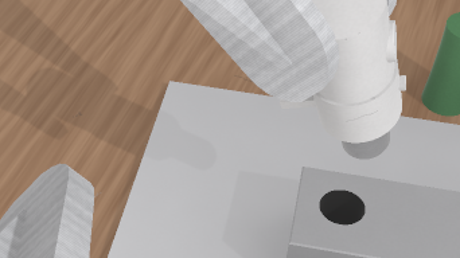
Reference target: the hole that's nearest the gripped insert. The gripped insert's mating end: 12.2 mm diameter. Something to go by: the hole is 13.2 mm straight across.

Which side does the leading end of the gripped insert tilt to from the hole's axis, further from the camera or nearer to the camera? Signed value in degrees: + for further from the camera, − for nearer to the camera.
15
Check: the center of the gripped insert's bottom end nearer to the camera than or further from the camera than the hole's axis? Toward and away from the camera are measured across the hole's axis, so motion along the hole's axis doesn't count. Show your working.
Leading end at (366, 140), hole at (342, 207)
Gap along the axis ≈ 29.2 mm
Pushed straight in, it lands at (347, 213)
Its miss has a component of 4.8 px nearer to the camera
Scale that way ≈ 2.63 px/mm
Offset = 4.8 / 2.63 = 1.8 mm
=> nearer
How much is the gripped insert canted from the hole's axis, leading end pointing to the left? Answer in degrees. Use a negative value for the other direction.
-14
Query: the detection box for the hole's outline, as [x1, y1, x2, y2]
[319, 189, 365, 224]
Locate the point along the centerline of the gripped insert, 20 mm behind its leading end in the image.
(357, 93)
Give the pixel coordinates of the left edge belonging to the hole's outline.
(319, 201)
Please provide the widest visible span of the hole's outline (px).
47 px
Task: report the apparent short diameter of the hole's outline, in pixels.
34 px
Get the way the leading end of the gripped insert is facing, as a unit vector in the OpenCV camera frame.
[0.29, 0.45, 0.85]
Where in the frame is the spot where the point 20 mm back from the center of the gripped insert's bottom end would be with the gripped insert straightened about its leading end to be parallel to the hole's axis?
(381, 79)
